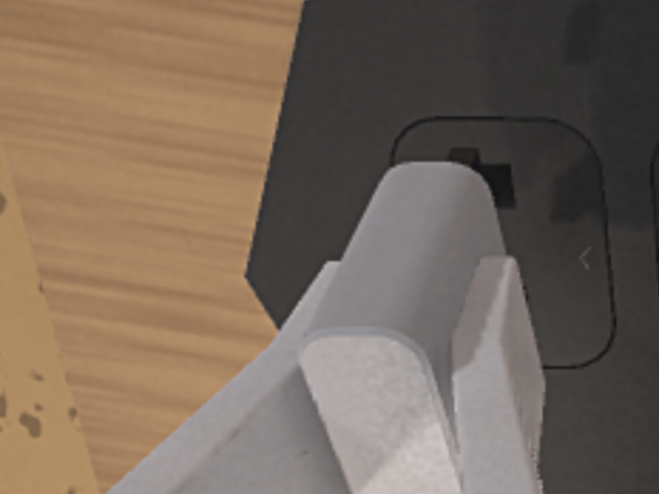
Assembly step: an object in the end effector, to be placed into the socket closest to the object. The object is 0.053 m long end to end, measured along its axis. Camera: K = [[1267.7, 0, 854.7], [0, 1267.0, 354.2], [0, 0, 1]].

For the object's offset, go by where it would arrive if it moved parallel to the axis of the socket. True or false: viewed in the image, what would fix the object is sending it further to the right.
False
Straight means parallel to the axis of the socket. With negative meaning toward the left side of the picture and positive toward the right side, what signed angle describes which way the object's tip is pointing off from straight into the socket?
-4°
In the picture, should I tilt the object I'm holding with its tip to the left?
No
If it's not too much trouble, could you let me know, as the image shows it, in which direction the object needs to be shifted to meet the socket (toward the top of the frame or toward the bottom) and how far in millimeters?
Toward the bottom of the frame, 9.1 mm
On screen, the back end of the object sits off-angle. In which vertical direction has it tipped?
Down
